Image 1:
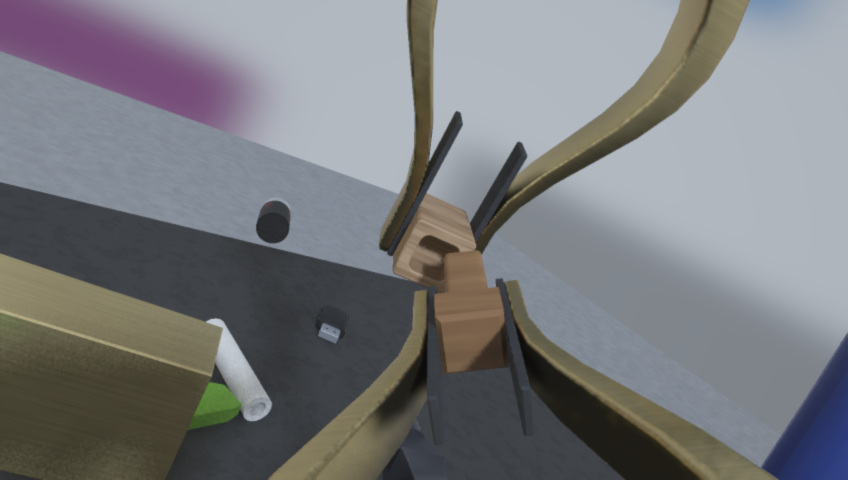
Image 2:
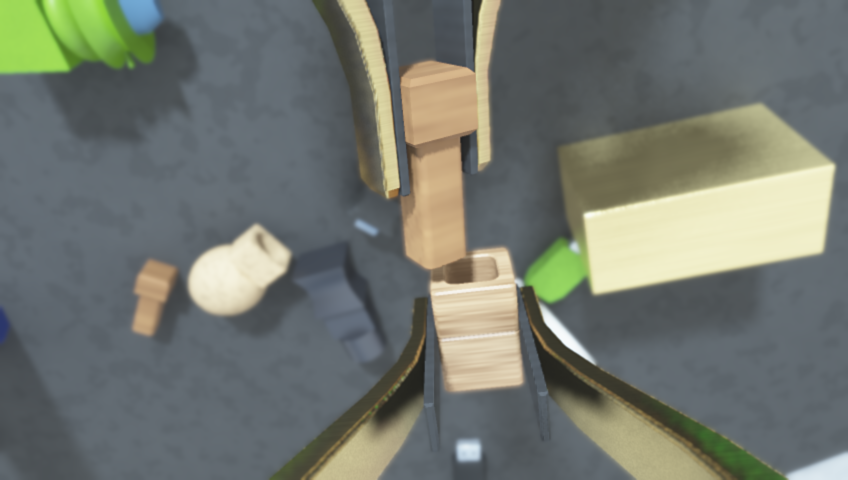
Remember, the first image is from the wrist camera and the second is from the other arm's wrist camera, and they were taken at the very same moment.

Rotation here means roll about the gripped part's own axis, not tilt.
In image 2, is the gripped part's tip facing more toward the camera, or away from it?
away
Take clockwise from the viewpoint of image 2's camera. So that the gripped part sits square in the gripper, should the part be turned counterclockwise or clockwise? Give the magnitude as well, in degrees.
0°
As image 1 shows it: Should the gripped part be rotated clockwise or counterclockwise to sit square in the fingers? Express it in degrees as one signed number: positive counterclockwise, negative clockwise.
0
